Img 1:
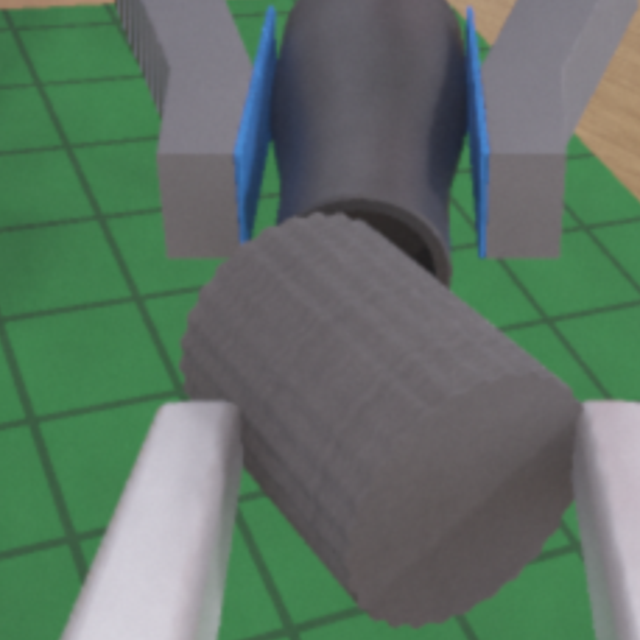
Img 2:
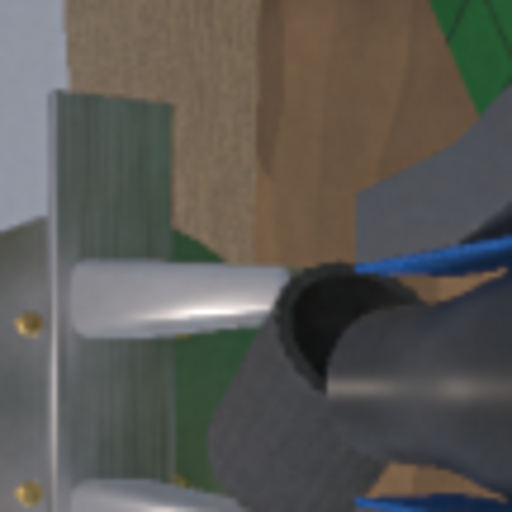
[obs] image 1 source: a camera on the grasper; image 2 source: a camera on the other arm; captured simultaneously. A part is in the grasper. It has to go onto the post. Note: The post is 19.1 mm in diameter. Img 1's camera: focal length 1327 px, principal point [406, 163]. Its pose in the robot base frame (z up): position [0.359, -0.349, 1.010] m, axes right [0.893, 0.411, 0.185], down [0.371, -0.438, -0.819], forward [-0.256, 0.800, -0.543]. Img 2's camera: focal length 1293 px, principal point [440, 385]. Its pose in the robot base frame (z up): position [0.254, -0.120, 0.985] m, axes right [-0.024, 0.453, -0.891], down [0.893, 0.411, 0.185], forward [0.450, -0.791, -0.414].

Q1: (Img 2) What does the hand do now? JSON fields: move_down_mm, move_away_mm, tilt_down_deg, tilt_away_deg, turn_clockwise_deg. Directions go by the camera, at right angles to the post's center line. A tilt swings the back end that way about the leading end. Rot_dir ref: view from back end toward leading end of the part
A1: {"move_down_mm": 6.2, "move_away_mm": -0.5, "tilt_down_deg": -34, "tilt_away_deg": 2, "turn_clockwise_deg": 0}
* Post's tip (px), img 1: [360, 274]
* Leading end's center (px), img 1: [293, 326]
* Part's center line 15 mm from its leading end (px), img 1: [377, 408]
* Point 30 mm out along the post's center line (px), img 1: [349, 474]
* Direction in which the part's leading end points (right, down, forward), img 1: [-0.56, -0.40, 0.73]
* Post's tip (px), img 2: [396, 385]
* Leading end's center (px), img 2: [366, 336]
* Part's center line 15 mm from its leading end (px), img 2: [325, 400]
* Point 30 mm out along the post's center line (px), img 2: [298, 385]
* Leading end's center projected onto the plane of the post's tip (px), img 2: [398, 334]
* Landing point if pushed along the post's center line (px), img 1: [300, 276]

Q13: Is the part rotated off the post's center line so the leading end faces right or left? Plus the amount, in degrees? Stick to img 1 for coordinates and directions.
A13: 33.7 degrees left
